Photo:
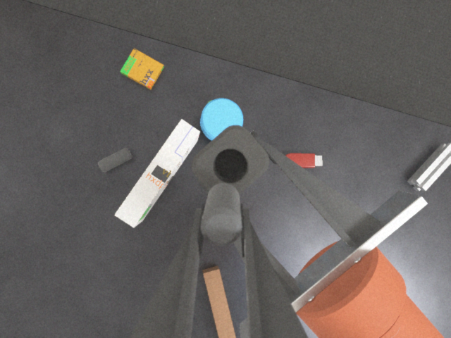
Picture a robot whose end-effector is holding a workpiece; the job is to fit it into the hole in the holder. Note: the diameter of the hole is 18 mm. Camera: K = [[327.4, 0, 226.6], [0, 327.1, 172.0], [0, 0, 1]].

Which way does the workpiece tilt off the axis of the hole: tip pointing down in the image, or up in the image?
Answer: Up

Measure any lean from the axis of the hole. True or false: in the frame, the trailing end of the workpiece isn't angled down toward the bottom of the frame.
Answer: False

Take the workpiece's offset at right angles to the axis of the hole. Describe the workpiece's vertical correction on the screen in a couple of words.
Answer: Move it up

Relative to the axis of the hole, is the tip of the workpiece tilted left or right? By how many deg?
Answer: 0°

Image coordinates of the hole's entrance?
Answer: [230, 166]

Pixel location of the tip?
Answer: [223, 197]

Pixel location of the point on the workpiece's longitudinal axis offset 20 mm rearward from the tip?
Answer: [222, 210]

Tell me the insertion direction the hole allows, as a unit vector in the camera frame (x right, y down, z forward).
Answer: [0.02, -0.09, 1.00]

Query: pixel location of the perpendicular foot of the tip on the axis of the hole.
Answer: [230, 166]

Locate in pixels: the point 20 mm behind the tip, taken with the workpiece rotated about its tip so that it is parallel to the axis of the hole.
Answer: [222, 204]

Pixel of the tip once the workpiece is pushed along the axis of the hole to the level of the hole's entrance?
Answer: [223, 195]

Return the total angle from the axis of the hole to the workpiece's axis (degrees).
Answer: 7

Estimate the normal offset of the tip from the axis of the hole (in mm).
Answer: 15.9
